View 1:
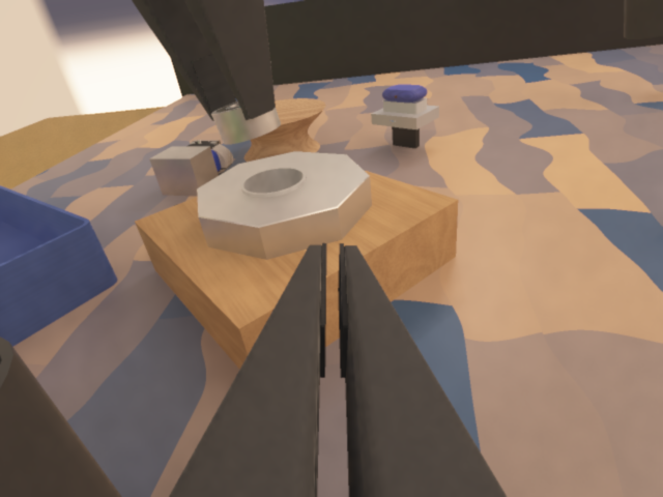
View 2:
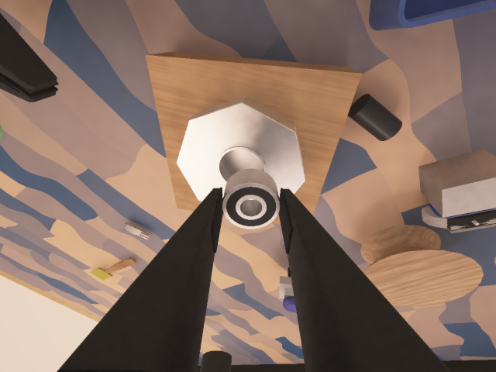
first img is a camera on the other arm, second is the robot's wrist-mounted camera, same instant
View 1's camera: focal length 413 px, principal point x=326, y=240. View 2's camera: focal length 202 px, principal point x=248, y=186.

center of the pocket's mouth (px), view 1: x=273, y=179
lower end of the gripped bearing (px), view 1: x=252, y=133
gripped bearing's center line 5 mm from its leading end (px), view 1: x=248, y=124
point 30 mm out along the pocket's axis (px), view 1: x=262, y=126
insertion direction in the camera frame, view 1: [0.13, 0.85, 0.52]
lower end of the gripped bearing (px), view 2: x=251, y=191
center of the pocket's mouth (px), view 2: x=241, y=170
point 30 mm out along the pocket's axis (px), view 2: x=232, y=195
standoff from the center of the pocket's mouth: 25.1 mm
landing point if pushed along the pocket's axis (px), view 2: x=256, y=170
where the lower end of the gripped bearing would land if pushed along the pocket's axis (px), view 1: x=261, y=176
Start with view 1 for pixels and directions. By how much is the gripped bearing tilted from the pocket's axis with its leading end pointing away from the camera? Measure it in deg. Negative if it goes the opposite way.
-5.3
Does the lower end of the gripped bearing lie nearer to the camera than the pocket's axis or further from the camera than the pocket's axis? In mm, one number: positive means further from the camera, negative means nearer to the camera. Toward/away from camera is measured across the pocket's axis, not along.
9.2
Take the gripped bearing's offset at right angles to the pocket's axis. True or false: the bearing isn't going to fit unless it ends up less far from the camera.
True
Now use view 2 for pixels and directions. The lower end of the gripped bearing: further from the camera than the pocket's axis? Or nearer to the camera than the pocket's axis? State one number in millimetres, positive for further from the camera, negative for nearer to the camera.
-2.9
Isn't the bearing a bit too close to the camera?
Yes
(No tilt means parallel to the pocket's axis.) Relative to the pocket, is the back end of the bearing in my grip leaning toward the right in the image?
Yes
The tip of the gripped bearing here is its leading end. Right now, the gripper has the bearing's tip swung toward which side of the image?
Left
